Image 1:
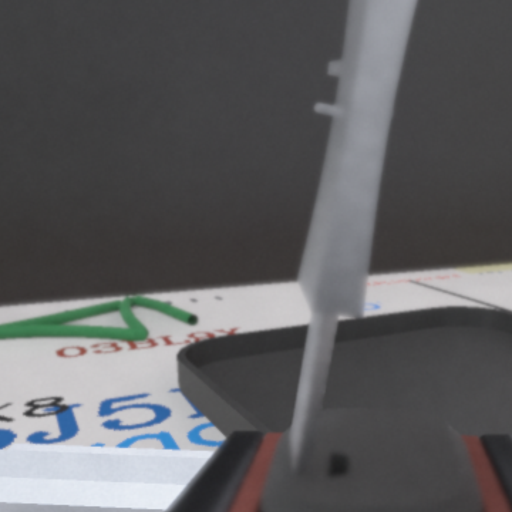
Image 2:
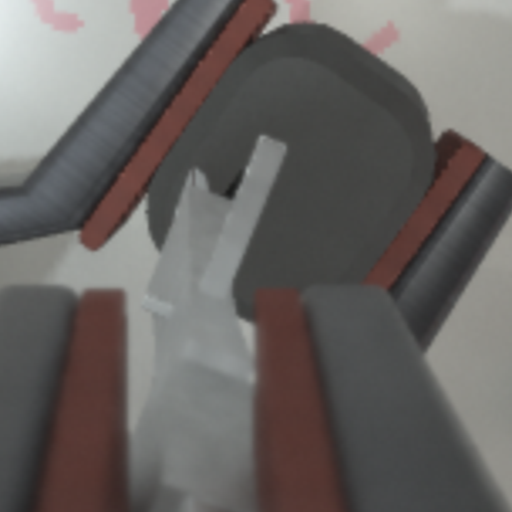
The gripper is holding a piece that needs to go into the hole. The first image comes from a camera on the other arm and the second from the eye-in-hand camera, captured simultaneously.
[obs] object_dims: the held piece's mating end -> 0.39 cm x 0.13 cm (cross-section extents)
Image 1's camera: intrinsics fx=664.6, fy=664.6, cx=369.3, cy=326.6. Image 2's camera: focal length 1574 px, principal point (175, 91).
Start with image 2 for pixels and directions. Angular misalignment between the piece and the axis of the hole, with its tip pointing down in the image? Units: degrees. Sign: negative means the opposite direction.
-7
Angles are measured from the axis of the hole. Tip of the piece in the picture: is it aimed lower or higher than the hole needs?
higher
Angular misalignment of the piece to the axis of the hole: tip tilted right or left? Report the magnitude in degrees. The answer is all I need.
7° left
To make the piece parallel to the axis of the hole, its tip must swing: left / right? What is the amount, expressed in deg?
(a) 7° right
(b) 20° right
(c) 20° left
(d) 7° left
a
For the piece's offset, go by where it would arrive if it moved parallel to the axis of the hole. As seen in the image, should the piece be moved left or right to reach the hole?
Right
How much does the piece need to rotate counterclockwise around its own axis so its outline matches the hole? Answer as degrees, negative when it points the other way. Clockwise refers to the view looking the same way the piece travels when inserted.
-13
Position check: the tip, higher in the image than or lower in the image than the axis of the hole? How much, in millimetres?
0.7 mm higher
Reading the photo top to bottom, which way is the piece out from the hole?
Toward the top
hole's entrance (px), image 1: (338, 464)
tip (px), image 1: (297, 469)
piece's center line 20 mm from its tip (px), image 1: (341, 223)
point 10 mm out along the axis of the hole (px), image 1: (338, 348)
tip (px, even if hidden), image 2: (191, 185)
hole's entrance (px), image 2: (236, 195)
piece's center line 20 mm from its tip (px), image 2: (192, 275)
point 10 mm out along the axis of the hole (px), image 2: (222, 219)
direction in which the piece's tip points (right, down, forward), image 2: [0.01, -0.22, 0.97]
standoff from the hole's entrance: 0.2 mm
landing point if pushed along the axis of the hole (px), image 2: (191, 184)
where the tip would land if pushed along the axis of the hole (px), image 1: (297, 472)
